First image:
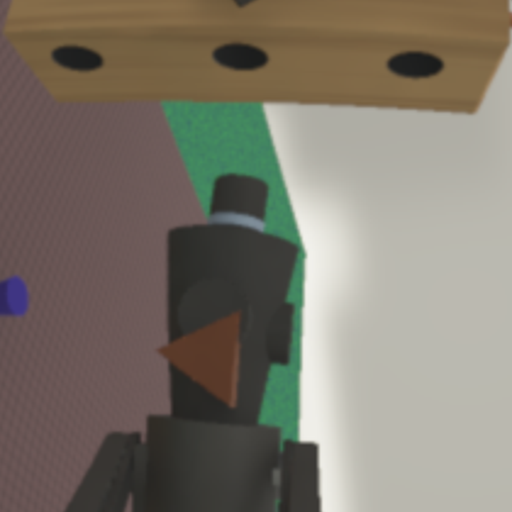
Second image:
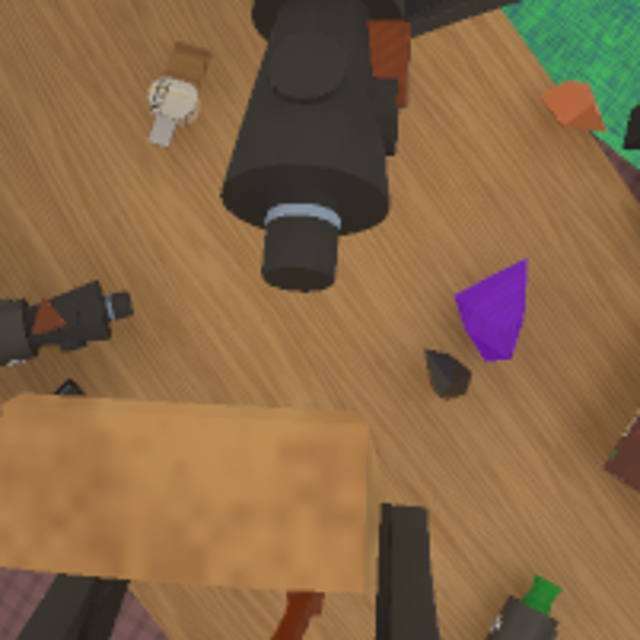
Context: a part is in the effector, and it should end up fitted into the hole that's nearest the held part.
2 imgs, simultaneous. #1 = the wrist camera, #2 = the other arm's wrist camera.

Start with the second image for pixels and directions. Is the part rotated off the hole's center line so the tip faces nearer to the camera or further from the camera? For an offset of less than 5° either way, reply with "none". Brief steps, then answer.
Tip at (298, 280)
30 mm back along its center line: (315, 105)
If it were straight, that would be at (316, 100)
The difference has a component of 5.1 px further from the camera
At about 2.84 px/mm, that's 5.1 / 2.84 = 1.8 mm
Its back end leans asin(1.8 / 30) = 3° that way, so its tip points nearer to the camera
=> none
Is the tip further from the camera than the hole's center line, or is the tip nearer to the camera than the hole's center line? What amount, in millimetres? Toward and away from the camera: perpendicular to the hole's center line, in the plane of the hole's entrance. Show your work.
The second image: tip at (298, 280), hole at (308, 463)
The first image: tip at (241, 182), hole at (240, 57)
Let g be the gap along the axis, d the offset away from the second image's camera, and s the offset to the right in the second image
s ≈ -3.2 mm
In the second image it looks 26.9 mm out along the axis: 1.0 g - 0.09 d = 26.9
In the first image it looks 3.3 mm across the axis (right is positive): -0.96 d - 0.29 s = 3.3
Solving: g = 26.7 mm, d = -2.5 mm
=> nearer, 2.5 mm
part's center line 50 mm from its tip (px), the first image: (213, 436)
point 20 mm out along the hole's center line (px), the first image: (229, 145)
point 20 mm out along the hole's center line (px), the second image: (315, 329)
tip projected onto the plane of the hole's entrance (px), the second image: (286, 460)
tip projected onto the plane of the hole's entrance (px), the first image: (255, 64)
